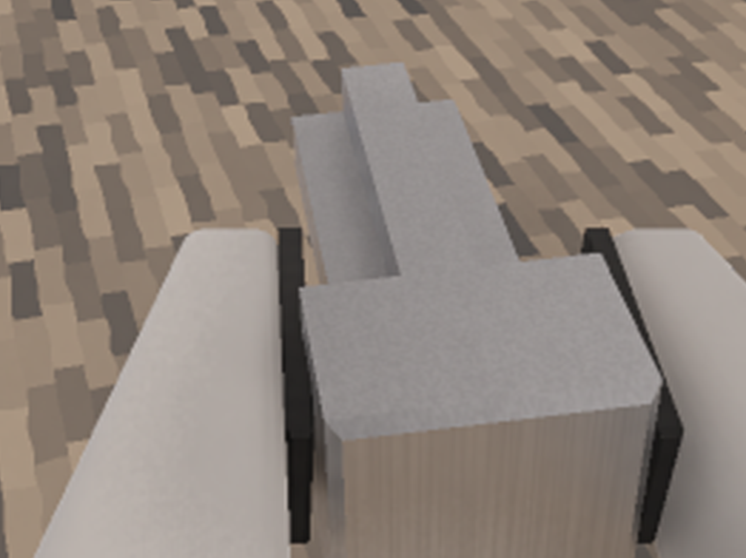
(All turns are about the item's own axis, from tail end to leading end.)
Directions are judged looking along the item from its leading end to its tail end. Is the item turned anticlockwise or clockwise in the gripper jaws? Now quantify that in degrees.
4° clockwise
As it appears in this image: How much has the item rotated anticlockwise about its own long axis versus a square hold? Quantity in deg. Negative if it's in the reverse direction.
4
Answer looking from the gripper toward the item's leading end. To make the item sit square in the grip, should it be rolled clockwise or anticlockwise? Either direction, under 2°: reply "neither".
Clockwise
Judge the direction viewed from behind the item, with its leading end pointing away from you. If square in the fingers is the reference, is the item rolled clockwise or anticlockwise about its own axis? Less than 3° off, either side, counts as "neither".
Anticlockwise
